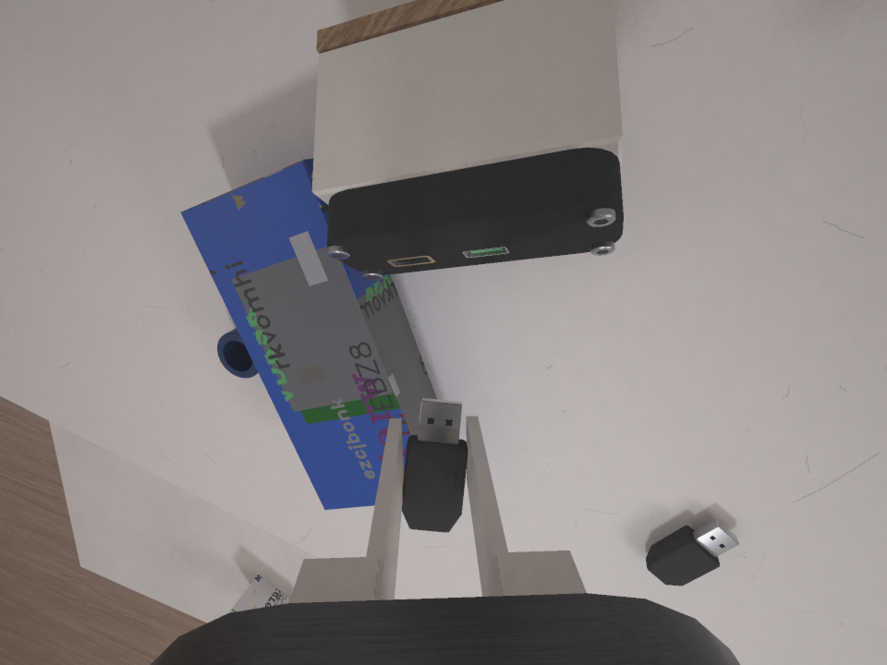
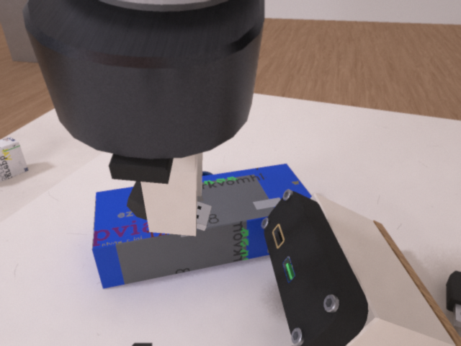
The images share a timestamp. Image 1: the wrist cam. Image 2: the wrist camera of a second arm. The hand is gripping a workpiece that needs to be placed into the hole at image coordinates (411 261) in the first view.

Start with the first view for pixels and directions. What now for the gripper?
Swing the workpiece's tail end 5° to the right and 13° nearer to the camera, pivoting on its tip. Roll it 20° anticlockwise, as seen from its tail end. Shift the workpiece 9.5 mm to the left and 4.4 mm further from the camera. Then slide it straight in.
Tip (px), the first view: (441, 401)
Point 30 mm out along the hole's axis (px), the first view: (410, 355)
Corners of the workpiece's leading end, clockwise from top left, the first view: (421, 397), (461, 401), (462, 404), (421, 400)
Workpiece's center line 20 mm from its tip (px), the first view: (435, 467)
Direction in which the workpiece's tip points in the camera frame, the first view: [0.10, -0.99, -0.06]
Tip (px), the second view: (208, 218)
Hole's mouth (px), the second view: (278, 235)
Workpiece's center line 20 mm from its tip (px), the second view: (168, 205)
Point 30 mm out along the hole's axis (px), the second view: (230, 216)
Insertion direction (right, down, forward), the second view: [0.85, 0.39, 0.34]
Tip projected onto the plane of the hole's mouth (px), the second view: (283, 248)
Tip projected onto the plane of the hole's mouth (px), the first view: (441, 256)
